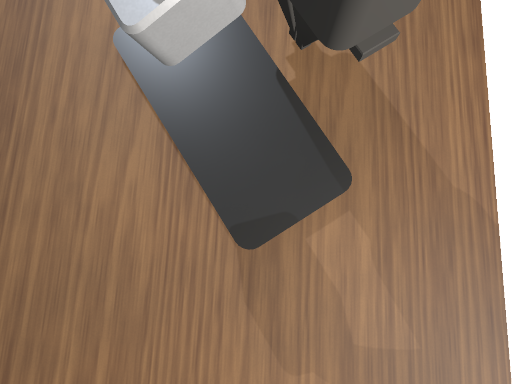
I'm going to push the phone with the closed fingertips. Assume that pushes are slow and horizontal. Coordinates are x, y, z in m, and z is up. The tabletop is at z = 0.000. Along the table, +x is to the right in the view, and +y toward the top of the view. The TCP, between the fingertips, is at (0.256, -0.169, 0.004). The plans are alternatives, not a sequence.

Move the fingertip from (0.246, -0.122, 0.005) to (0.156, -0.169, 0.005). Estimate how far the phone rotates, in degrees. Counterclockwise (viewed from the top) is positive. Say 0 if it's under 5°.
35

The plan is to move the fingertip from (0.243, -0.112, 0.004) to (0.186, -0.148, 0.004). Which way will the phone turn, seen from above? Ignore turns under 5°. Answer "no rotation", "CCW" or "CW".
CCW

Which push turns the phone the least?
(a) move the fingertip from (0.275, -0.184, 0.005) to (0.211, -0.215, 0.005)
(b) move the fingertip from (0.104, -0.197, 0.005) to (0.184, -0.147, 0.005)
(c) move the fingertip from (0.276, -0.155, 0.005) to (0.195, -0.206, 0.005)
(a)
